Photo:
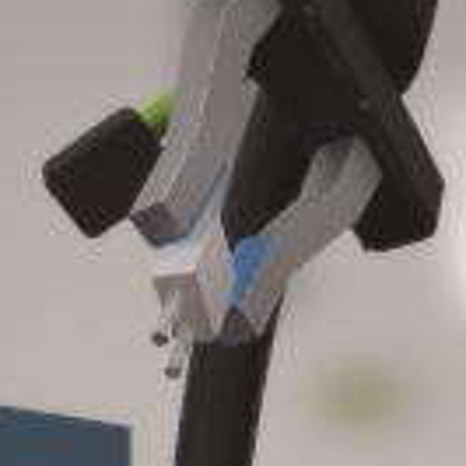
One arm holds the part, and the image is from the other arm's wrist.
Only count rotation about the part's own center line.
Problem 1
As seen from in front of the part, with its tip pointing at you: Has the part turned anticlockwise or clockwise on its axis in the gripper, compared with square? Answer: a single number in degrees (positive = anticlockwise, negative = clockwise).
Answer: -18

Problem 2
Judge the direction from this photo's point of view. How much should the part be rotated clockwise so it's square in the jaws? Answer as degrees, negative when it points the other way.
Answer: -18

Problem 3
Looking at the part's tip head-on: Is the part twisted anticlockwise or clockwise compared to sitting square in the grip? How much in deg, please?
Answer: Clockwise, 18°
